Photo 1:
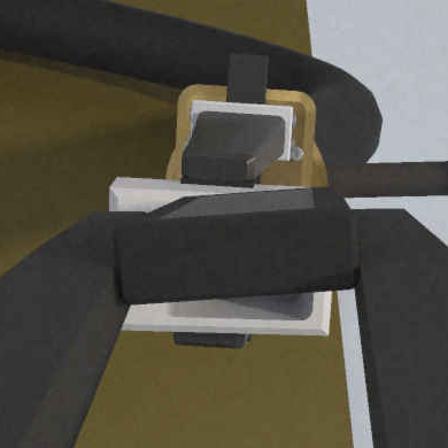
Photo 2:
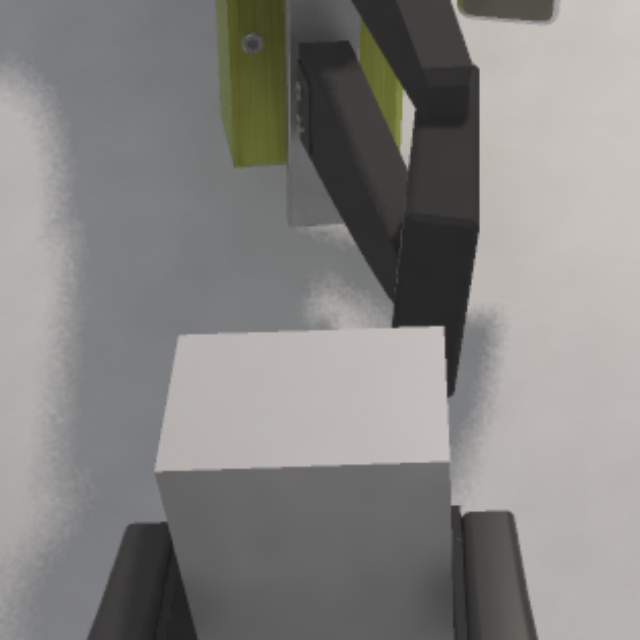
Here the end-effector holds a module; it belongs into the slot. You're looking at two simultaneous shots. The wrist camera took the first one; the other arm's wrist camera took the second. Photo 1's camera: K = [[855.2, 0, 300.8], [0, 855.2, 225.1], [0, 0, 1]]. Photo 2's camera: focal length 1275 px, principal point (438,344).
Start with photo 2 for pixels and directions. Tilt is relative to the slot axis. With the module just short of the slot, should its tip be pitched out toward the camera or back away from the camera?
Back away from the camera

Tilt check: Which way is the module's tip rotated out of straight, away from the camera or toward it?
The tip is rotated 8° toward the camera.

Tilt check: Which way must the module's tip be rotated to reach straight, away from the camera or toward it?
The tip must be rotated 8° away from the camera.

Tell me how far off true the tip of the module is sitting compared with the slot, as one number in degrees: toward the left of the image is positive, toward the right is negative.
4°

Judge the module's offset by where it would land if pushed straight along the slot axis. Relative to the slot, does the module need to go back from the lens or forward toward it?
Back from the lens, 2.9 mm.

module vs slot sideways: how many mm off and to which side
19.1 mm, right
